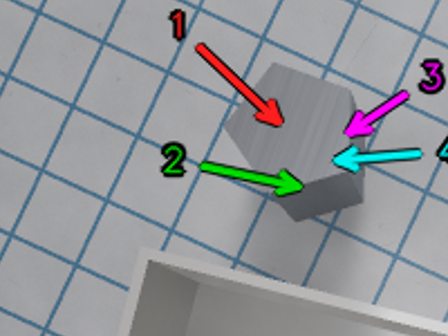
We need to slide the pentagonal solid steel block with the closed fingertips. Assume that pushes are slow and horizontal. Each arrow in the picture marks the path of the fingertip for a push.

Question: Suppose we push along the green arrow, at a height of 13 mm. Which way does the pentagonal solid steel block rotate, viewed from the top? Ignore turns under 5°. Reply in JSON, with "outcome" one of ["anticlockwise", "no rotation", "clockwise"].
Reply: {"outcome": "anticlockwise"}

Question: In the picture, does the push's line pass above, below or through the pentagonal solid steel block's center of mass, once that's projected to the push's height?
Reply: Below it

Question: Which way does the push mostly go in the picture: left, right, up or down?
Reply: right

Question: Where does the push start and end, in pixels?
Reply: From [203, 166] to [297, 186]
